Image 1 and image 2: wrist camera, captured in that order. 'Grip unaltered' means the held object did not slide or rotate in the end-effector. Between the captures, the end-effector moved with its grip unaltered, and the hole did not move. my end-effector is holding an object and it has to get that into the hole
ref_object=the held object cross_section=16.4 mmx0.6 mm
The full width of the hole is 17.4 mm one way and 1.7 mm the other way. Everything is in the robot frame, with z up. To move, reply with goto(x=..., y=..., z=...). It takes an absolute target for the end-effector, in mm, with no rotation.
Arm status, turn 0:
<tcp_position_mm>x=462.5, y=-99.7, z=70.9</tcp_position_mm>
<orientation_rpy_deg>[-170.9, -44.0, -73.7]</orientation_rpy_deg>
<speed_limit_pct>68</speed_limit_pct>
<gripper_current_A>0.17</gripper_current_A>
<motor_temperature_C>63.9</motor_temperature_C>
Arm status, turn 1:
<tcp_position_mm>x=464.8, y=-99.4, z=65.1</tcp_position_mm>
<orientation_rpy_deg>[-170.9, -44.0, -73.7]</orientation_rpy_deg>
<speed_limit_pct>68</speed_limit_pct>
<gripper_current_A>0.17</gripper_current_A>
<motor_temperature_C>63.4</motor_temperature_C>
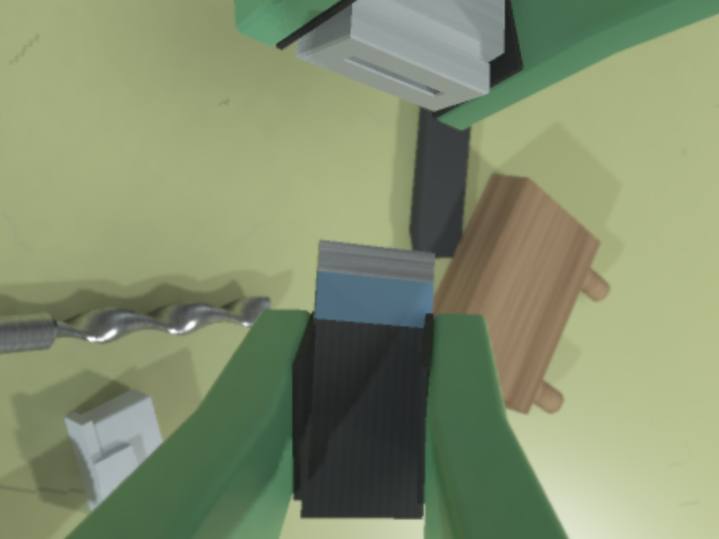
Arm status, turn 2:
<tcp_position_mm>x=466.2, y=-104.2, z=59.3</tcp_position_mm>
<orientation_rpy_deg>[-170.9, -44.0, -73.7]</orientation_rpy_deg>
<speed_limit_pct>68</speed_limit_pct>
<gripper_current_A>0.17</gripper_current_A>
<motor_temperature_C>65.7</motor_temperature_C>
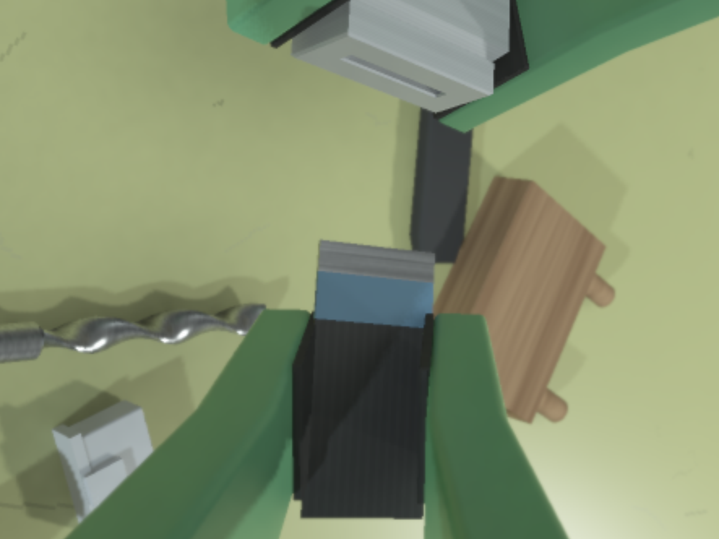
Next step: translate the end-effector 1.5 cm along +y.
goto(x=466.2, y=-89.2, z=59.3)
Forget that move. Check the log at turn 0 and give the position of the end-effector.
x=462.5, y=-99.7, z=70.9
